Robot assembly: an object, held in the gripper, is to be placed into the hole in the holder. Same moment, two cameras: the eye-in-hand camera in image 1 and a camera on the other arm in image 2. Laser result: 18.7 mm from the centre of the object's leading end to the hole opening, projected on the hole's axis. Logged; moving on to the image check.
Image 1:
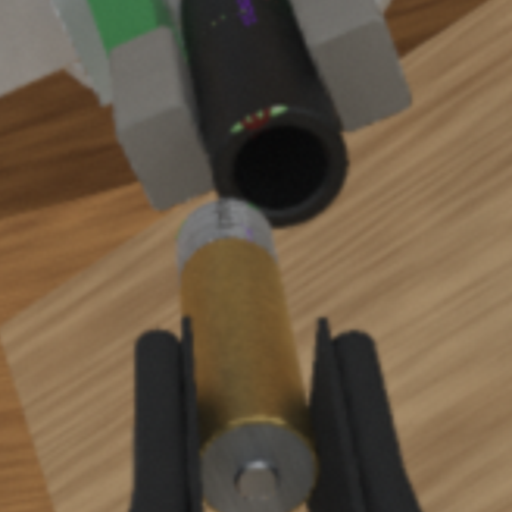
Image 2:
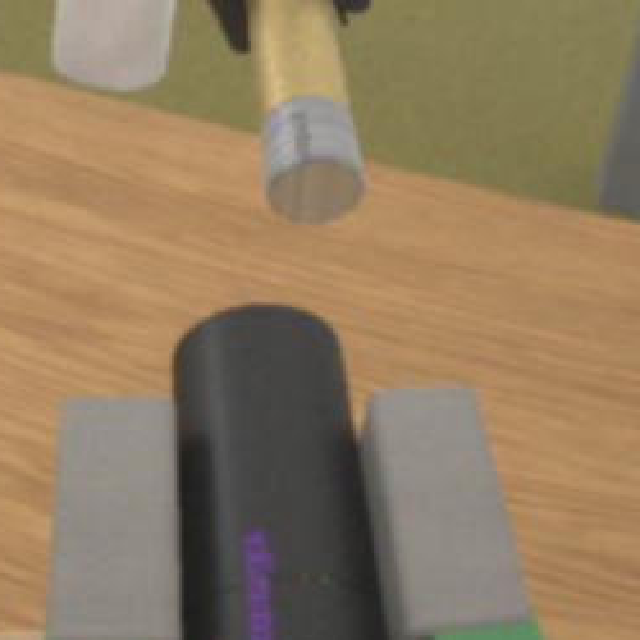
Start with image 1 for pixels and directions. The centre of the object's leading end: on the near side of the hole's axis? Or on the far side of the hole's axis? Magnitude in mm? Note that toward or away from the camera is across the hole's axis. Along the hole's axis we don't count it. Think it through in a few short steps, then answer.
Image 1: tip at (224, 243), hole at (281, 171)
Image 2: tip at (316, 194), hole at (256, 359)
Let g be the gap along the axis, d the offset away from image 1's camera, and s the offset to the right in image 1
s ≈ -8.1 mm
In image 1 it looks 5.5 mm out along the axis: 0.5 g + 0.87 d + 0.04 s = 5.5
In image 2 it looks 16.7 mm out along the axis: 0.75 g - 0.67 d - 0.02 s = 16.7
Solving: g = 18.5 mm, d = -4.0 mm
Answer: near side, 4.0 mm
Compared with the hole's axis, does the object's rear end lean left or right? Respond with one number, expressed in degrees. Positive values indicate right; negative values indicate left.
-1
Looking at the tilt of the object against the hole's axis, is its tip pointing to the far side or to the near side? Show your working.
If it were straight, the object would be seen about 32° from end-on
It's seen about 25° from end-on
Its rear end leans 32 - 25 = 7° to the near side, so its tip points to the far side
Answer: far side
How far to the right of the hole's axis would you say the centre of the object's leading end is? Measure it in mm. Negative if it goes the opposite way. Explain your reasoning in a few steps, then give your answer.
Tip at (224, 243), hole at (281, 171)
Gap along the axis ≈ 18.7 mm
Pushed straight in, it lands at (207, 161)
Its miss has a component of 69.0 px left
Scale that way ≈ 8.47 px/mm
Offset = 69.0 / 8.47 = 8.1 mm
Answer: -8.1
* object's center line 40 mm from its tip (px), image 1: (252, 447)
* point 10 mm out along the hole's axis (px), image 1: (293, 213)
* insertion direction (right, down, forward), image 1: [-0.04, -0.59, 0.81]
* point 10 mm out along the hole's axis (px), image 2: (249, 287)
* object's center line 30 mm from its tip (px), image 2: (290, 20)
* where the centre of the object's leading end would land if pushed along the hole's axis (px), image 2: (339, 320)
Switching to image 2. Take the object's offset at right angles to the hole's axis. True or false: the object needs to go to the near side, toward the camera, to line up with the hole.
False
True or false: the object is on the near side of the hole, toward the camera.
True
